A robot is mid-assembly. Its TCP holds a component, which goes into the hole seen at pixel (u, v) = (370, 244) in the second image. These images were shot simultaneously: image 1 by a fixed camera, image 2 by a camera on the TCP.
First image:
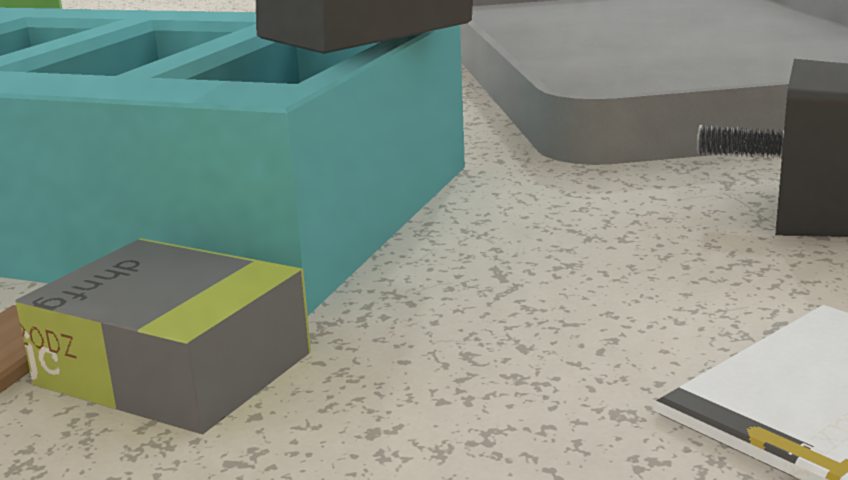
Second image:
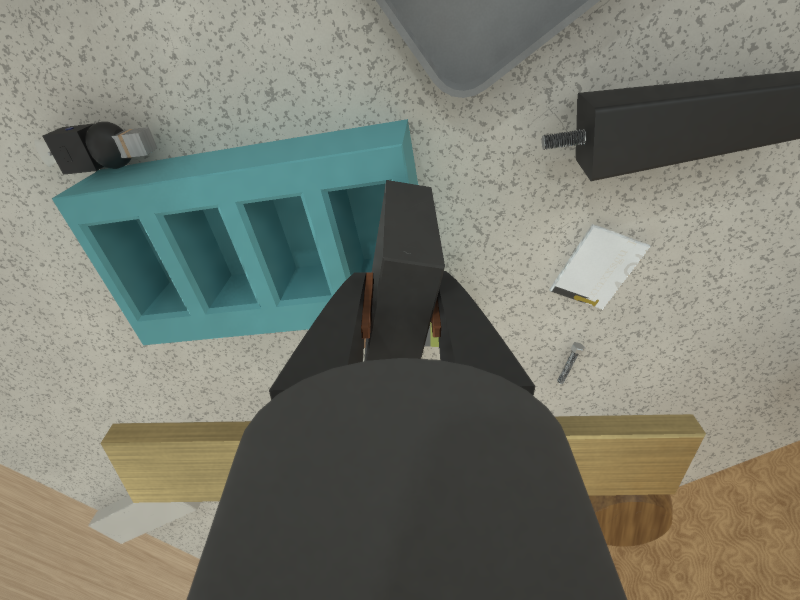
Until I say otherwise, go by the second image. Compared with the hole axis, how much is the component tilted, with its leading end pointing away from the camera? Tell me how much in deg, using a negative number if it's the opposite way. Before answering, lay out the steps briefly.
If it were straight, the component would be seen about 27° from end-on
It's seen about 26° from end-on
Its tail end leans 27 - 26 = 1° nearer to the camera, so its leading end points further from the camera
Answer: 1

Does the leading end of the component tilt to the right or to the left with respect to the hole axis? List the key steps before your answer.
Leading end at (399,231)
50 mm back along its center line: (400,301)
If it were straight, that would be at (388,304)
The difference has a component of 11.6 px to the right
At about 3.16 px/mm, that's 11.6 / 3.16 = 3.7 mm
Its tail end leans asin(3.7 / 50) = 4° that way, so its leading end points to the left
Answer: Left

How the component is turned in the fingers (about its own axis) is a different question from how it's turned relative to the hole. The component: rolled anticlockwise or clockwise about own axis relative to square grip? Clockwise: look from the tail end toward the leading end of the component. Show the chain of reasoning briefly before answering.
Across its leading end, its midline runs from (379,228) to (419,234)
Square in the fingers, that would run from (379,232) to (419,231)
So it's rolled about 11° clockwise
Answer: Clockwise

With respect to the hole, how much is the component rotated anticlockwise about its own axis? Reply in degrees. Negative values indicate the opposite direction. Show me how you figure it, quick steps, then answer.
Across its leading end, its midline runs from (379,228) to (419,234)
Matched to the hole, that would run from (380,235) to (419,228)
So it's rolled about 20° clockwise
Answer: -20

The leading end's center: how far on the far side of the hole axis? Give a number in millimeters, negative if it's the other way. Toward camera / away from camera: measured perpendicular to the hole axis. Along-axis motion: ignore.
-10.0

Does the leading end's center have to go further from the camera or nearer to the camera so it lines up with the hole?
Further
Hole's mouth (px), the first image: (293,49)
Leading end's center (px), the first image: (369,30)
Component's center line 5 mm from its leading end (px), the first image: (369,4)
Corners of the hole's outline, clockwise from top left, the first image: (166,75), (294,24), (400,26), (292,80)
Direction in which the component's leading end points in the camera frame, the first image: [-0.03, 0.92, 0.39]
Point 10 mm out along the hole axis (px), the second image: (367,256)
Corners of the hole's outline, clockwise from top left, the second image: (326,193), (388,185), (408,289), (354,295)
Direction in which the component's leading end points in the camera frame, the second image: [-0.01, -0.56, 0.83]
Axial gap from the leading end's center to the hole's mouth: 2.8 mm
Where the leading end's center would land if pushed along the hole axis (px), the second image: (400,228)
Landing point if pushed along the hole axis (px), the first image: (370,45)
